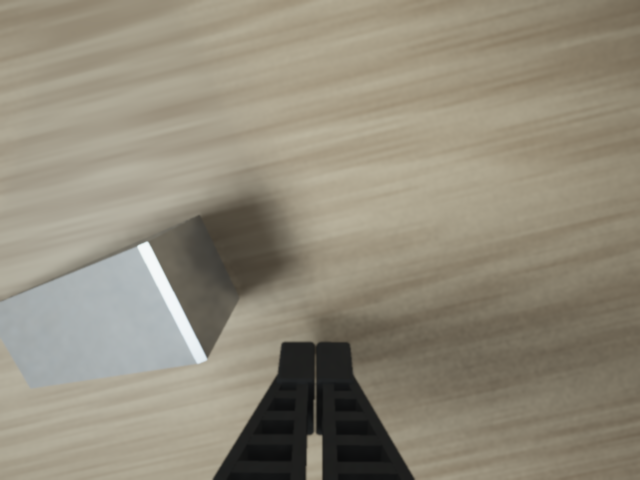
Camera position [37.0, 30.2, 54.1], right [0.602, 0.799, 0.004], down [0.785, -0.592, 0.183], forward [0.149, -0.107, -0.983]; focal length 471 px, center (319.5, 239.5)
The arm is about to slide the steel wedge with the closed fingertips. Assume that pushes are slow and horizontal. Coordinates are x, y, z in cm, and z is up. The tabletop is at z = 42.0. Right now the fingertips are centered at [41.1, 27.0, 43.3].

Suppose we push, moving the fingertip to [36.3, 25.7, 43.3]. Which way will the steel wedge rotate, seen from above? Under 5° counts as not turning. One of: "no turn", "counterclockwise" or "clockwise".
counterclockwise

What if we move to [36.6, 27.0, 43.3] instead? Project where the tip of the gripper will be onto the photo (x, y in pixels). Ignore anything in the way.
[198, 223]
